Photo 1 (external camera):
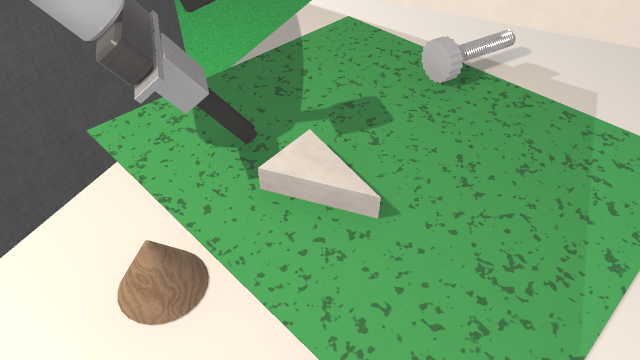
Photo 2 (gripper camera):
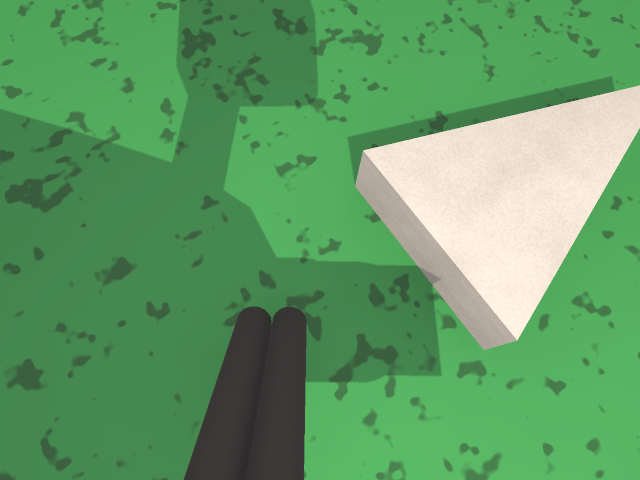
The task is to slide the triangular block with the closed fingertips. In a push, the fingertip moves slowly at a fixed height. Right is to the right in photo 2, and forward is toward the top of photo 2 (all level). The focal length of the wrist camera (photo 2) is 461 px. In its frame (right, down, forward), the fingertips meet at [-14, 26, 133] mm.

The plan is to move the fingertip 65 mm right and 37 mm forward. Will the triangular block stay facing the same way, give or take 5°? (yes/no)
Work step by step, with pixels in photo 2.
The push goes from [272, 329] to [480, 212].
In photo 2, it goes mostly right.
The center of mass is at [504, 197]. Projected to the push's height, it's at [501, 200].
The push's line passes through the center of mass.
Pushing right, through the center of mass, slides it with almost no turn.
Answer: yes

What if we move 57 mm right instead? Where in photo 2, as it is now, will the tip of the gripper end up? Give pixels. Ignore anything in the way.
[468, 330]

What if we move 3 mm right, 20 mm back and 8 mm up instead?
[277, 401]

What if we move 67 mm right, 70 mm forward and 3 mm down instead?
[471, 130]
